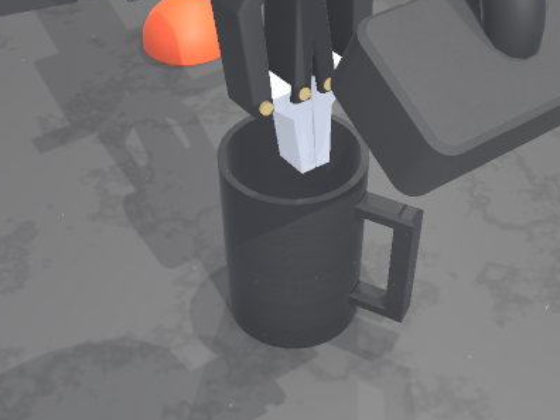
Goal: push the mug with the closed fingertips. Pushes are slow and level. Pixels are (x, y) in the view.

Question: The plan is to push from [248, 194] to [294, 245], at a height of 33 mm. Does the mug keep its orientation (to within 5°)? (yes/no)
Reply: yes
